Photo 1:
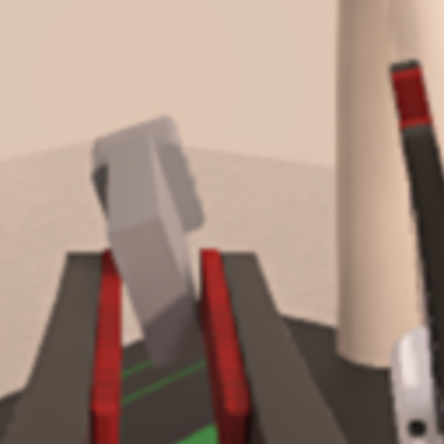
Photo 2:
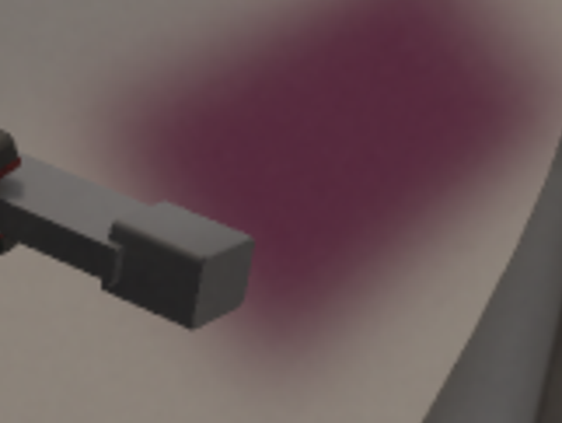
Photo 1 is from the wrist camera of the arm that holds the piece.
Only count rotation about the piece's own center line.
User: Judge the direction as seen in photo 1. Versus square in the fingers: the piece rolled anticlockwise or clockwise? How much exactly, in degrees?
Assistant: 19 deg anticlockwise

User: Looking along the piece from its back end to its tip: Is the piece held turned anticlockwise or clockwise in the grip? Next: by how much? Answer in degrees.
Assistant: 19 deg anticlockwise
